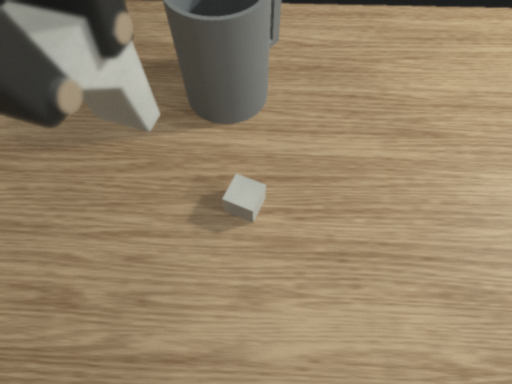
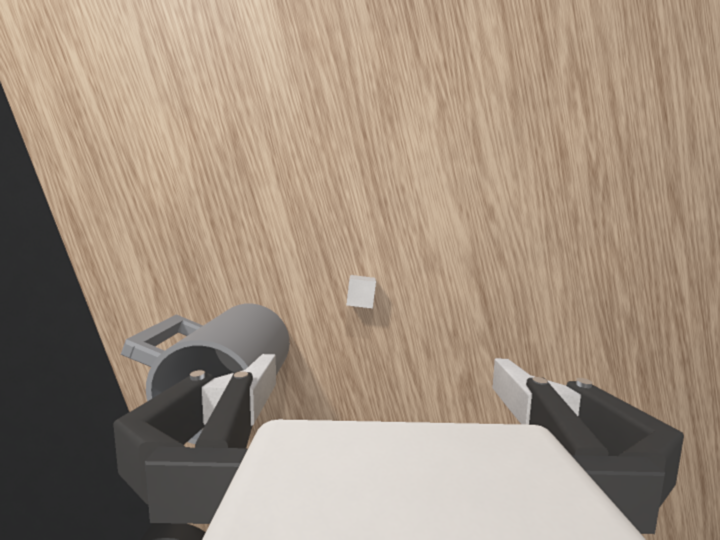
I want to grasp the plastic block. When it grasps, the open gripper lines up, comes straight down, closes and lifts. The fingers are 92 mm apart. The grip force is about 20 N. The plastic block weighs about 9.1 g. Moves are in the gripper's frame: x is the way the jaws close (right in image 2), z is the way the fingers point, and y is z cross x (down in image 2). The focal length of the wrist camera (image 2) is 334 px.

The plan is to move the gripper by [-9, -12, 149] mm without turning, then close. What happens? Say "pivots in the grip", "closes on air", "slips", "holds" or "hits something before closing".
holds

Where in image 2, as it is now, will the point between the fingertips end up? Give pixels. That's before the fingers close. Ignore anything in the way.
[362, 281]
